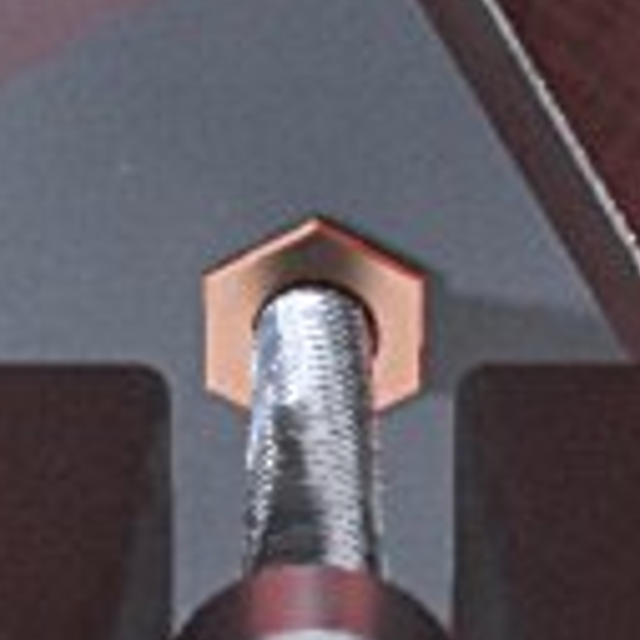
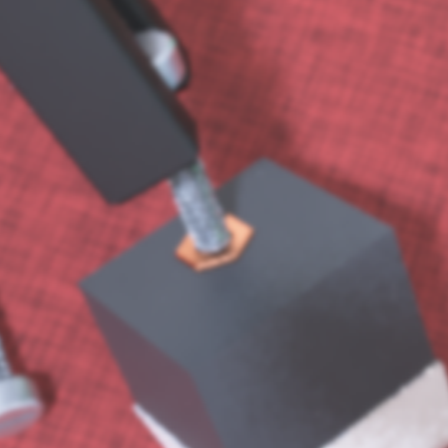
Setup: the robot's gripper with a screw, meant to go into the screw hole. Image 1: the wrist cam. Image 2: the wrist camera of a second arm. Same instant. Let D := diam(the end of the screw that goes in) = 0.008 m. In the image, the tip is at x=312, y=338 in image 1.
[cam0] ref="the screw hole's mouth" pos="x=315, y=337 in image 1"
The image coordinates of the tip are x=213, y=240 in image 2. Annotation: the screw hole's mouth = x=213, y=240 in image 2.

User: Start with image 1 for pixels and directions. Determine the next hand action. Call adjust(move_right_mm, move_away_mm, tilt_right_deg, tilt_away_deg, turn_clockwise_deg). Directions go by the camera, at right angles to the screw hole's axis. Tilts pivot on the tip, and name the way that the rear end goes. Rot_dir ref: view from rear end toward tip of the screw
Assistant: adjust(0.2, 0.0, 0, 0, 0)

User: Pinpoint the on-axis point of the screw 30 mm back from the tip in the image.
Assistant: x=312, y=589

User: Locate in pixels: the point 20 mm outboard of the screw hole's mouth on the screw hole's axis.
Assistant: x=316, y=493

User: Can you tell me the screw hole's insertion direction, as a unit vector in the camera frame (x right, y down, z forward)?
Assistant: [0.00, -0.37, 0.93]

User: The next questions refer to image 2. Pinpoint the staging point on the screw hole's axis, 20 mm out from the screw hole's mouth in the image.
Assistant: x=181, y=162

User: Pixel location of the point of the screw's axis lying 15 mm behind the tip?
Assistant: x=189, y=182

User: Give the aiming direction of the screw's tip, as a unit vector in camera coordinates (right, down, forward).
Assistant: [0.31, 0.76, 0.58]

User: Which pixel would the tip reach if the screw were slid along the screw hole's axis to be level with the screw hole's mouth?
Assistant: x=213, y=241

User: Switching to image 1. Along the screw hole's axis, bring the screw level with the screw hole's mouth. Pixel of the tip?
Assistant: x=312, y=337
